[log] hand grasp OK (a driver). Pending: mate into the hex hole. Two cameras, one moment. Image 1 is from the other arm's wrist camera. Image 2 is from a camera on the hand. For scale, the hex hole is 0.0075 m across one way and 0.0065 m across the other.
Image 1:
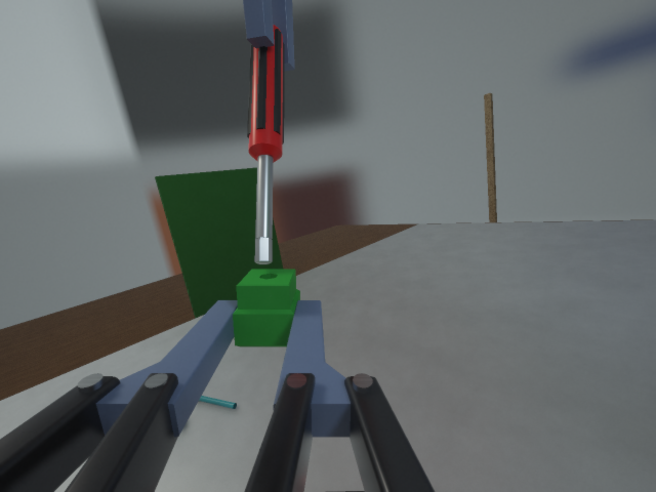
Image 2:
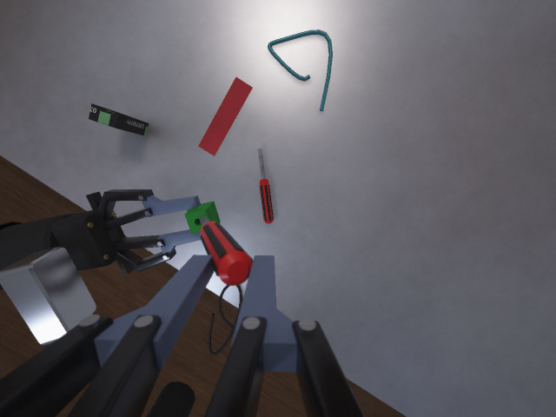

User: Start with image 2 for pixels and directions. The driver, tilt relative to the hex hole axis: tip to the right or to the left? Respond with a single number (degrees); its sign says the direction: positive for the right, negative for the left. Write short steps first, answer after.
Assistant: Tip at (202, 218)
50 mm back along its center line: (211, 231)
If it were straight, that would be at (178, 243)
The difference has a component of 31.2 px to the right
At about 1.48 px/mm, that's 31.2 / 1.48 = 21.1 mm
Its back end leans asin(21.1 / 50) = 25° that way, so its tip points to the left
Answer: -25
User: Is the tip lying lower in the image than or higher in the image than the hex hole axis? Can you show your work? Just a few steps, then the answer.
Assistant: Tip at (202, 218), hex hole at (198, 222)
Gap along the axis ≈ 3.4 mm
Pushed straight in, it lands at (204, 217)
Its miss has a component of 5.0 px toward the top of the picture
Scale that way ≈ 1.07 px/mm
Offset = 5.0 / 1.07 = 4.7 mm
Answer: higher
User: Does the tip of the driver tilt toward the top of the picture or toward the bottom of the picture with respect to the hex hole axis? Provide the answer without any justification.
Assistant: down
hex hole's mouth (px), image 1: (268, 276)
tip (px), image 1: (263, 263)
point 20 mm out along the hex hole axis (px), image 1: (266, 224)
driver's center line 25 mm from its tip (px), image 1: (264, 205)
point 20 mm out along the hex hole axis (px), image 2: (189, 230)
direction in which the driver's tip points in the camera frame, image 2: [-0.41, -0.14, 0.90]
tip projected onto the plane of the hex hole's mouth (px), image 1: (263, 271)
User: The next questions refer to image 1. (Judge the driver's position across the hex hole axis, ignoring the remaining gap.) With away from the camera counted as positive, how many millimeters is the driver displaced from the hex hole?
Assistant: 7.1 mm
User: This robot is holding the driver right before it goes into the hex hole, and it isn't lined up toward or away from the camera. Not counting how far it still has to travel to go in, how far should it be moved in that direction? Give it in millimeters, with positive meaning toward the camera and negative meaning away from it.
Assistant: +7.1 mm
